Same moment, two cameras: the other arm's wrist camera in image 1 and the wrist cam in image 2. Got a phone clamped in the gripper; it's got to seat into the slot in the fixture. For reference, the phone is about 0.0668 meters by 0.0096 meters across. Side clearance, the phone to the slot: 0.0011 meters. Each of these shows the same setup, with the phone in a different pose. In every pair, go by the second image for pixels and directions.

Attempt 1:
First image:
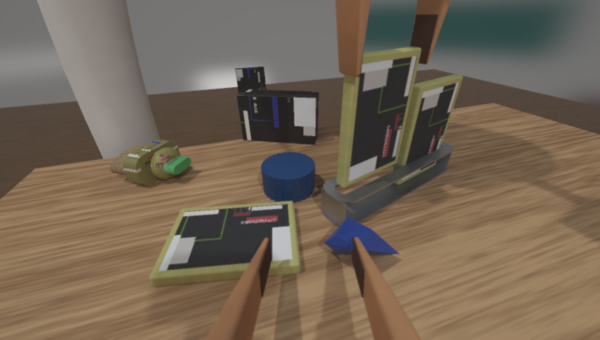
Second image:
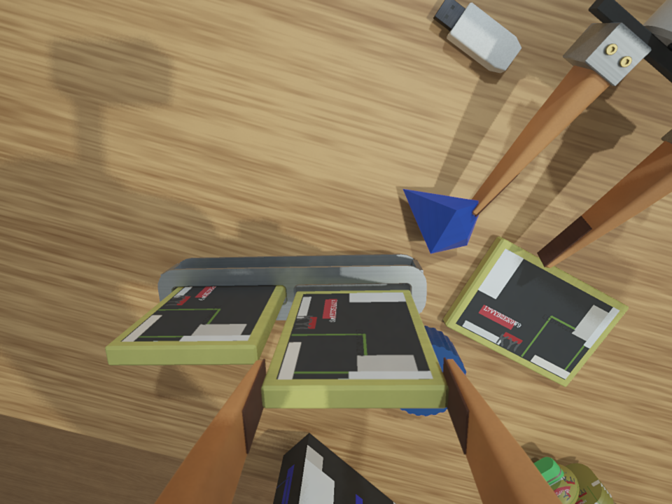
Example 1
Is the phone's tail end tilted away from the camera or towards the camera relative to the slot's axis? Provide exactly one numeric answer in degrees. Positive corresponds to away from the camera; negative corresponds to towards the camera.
0.2

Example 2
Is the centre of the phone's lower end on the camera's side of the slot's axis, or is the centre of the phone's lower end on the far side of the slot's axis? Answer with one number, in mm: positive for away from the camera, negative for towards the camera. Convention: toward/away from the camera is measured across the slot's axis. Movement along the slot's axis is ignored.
0.8

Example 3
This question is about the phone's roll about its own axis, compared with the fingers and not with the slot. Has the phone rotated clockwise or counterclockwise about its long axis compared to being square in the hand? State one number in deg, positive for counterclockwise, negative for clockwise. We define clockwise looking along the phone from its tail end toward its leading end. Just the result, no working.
0.0

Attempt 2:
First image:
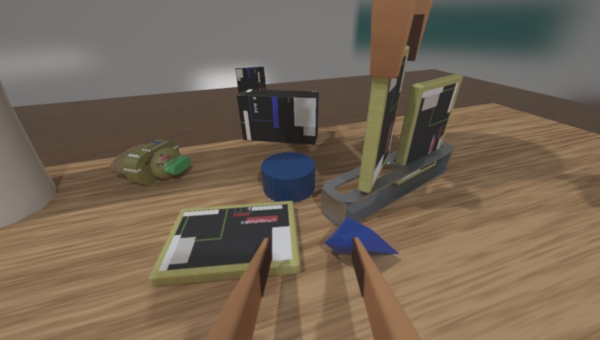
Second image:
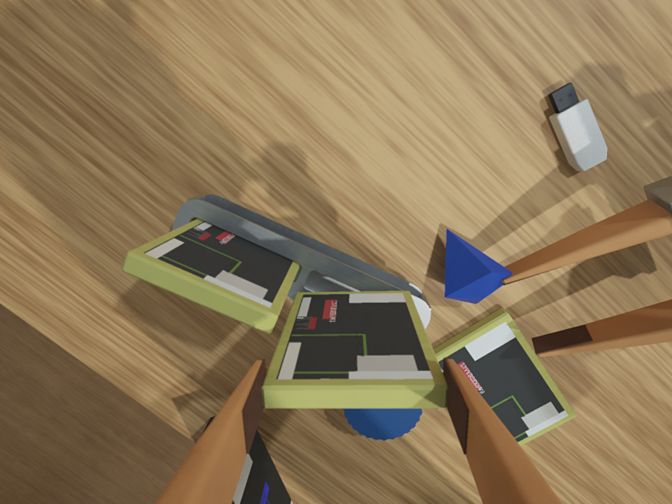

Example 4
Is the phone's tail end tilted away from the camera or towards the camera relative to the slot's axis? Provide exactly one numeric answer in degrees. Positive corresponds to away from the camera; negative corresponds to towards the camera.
0.0

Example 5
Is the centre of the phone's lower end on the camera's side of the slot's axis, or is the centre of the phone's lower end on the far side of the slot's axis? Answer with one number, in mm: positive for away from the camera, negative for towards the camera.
-3.6

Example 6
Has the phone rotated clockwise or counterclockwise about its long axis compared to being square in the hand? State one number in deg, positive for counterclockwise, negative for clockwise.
0.0

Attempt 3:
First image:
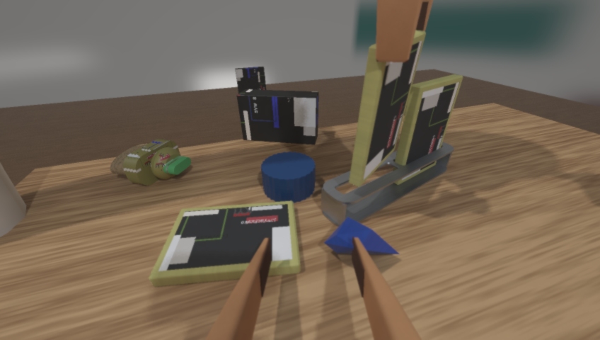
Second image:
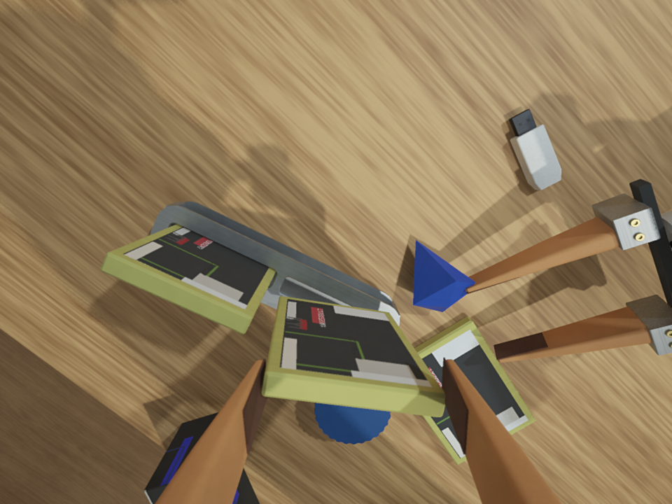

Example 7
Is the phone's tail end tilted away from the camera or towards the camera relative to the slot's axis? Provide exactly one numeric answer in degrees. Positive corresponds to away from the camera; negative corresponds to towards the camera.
-3.2

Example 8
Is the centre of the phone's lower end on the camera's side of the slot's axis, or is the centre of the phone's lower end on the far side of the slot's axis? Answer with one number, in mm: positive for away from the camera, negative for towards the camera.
-2.7

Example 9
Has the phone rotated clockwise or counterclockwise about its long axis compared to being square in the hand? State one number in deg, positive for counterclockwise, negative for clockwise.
-11.9

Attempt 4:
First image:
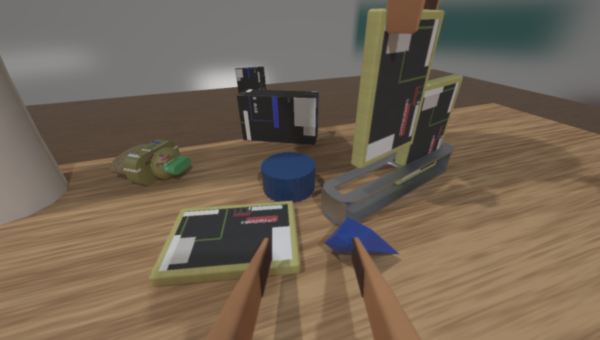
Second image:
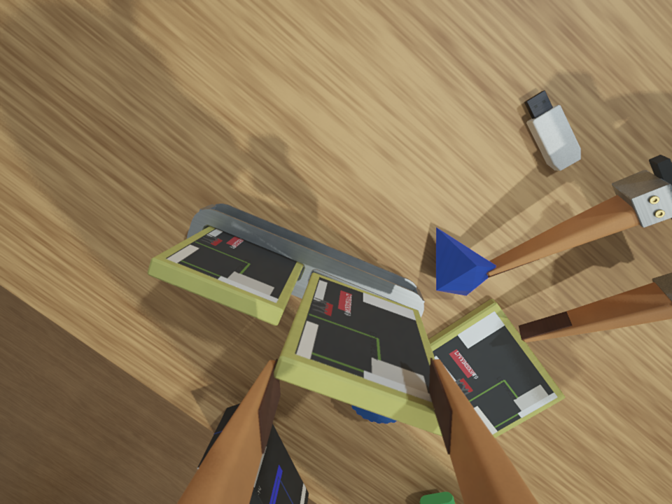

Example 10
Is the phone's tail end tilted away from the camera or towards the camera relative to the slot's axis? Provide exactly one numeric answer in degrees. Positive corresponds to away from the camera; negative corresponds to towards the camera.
0.1

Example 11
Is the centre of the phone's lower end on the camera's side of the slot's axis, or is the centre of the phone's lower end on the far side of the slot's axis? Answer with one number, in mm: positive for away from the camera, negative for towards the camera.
-9.6

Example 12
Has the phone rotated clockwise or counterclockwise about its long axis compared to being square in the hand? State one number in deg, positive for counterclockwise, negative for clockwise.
-21.3
